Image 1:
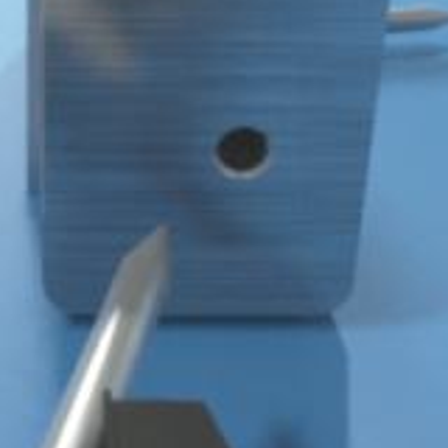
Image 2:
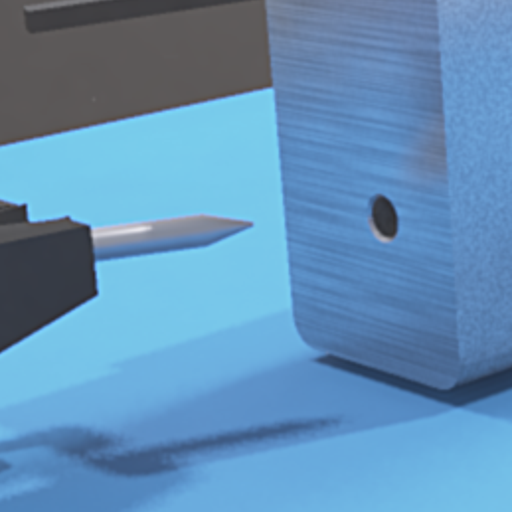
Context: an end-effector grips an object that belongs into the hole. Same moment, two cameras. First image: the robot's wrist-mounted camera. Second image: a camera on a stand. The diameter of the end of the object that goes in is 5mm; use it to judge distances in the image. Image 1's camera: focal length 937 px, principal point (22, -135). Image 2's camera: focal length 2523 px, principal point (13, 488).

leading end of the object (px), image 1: (163, 228)
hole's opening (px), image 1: (243, 152)
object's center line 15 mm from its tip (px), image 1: (124, 327)
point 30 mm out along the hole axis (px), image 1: (316, 352)
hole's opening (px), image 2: (382, 218)
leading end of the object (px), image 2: (253, 223)
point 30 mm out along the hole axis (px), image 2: (215, 268)
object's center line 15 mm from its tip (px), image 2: (153, 237)
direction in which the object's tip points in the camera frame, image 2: [0.98, -0.15, 0.14]
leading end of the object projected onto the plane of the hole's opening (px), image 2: (332, 200)
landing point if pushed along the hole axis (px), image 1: (147, 146)
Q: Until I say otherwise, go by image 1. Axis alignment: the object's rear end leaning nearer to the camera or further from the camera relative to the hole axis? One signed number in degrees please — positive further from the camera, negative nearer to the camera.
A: -8
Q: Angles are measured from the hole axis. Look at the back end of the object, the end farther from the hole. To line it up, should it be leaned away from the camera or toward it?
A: Away
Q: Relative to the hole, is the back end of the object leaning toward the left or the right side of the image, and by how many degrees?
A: Toward the left side, 20 degrees
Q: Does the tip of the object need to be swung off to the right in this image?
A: No.
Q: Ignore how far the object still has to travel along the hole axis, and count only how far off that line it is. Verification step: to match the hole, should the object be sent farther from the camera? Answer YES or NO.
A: YES
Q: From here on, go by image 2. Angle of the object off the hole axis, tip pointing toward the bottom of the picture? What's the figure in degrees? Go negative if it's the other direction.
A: 8
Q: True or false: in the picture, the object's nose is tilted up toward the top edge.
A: False
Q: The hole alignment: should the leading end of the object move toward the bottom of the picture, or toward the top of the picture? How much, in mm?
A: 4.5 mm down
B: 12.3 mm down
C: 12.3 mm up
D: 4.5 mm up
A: A
